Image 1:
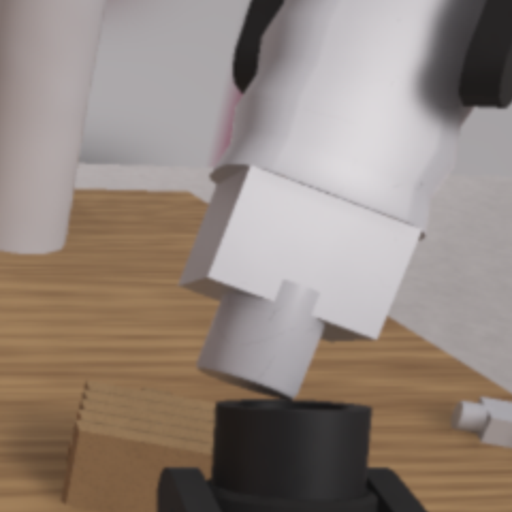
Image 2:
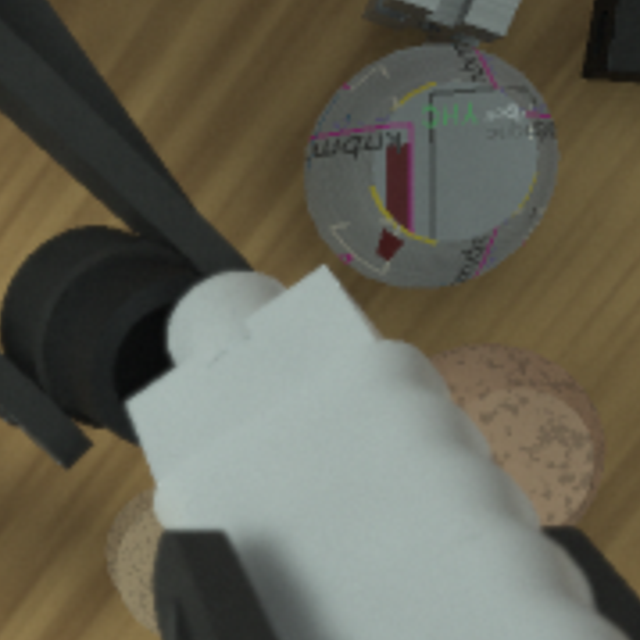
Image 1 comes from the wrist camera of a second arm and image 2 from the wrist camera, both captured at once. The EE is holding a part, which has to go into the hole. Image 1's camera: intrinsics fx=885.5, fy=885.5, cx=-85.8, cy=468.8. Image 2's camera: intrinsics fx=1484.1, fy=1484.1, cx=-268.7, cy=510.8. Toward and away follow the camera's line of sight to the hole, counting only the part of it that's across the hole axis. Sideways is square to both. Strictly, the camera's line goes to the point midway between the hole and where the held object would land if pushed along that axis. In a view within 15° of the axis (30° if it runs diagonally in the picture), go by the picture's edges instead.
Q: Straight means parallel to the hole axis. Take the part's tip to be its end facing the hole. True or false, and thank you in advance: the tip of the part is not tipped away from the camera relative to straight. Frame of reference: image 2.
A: False
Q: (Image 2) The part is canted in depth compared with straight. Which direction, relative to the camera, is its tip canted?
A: Away from the camera
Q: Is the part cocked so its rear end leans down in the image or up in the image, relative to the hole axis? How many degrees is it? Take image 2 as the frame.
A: Down, 19 degrees
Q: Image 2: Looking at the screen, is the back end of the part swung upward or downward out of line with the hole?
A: downward
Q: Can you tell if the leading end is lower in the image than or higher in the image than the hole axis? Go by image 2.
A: Higher
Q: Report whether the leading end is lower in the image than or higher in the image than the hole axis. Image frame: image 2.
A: Higher
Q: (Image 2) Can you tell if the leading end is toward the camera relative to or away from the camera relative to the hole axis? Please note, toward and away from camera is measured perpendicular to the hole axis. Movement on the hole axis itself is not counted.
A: Away
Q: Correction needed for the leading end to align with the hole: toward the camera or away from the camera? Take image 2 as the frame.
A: Toward
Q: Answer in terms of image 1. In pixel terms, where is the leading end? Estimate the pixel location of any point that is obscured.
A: (243, 383)
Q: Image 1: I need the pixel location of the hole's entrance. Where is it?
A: (291, 405)
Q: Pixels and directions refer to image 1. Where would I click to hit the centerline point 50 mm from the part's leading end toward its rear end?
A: (388, 19)
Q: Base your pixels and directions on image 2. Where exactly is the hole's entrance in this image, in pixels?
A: (173, 364)
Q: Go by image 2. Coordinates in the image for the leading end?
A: (229, 324)
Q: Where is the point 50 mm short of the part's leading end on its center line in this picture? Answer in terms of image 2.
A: (389, 629)
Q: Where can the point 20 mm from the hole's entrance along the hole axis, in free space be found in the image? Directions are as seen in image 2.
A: (269, 417)
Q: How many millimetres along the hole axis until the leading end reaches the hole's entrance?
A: 2.9 mm
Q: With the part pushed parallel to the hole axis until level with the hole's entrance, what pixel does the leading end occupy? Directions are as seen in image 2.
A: (216, 318)
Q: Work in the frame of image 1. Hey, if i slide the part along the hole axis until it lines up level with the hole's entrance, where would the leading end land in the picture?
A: (242, 405)
